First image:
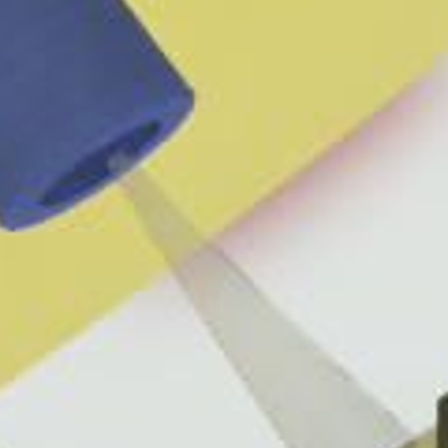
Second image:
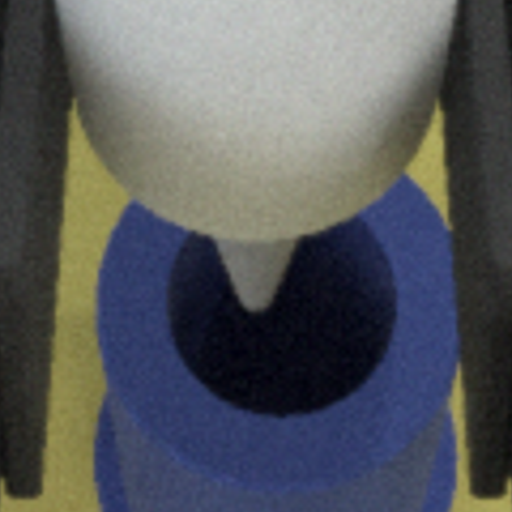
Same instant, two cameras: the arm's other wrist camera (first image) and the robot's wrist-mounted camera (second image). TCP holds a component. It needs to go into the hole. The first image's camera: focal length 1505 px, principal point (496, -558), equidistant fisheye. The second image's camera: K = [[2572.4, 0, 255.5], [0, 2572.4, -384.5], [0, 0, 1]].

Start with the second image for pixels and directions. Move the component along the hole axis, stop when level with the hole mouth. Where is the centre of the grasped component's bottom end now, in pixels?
(255, 294)
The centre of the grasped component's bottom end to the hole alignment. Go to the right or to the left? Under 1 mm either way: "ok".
right
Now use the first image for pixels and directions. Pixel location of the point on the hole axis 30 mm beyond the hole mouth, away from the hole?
(308, 425)
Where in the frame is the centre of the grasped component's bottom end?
(114, 156)
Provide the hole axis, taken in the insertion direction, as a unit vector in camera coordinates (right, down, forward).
[-0.65, -0.66, 0.38]
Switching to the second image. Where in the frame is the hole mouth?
(281, 299)
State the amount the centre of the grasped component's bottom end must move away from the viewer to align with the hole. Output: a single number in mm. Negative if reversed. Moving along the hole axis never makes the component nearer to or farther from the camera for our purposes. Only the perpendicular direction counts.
-0.3
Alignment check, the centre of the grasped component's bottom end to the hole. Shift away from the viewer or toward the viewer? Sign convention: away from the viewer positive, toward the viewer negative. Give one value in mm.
-0.3
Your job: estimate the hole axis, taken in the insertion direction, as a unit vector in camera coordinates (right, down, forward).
[0.00, 0.52, 0.85]
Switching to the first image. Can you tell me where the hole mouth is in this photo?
(100, 165)
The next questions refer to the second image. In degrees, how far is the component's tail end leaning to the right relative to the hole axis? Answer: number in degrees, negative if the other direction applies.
0
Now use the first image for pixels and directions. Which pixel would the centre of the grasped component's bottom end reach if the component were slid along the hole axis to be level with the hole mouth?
(113, 155)
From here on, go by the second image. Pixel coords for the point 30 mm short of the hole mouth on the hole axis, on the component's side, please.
(288, 124)
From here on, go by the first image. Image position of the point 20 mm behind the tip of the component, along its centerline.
(251, 330)
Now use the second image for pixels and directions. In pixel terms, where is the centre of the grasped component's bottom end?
(256, 293)
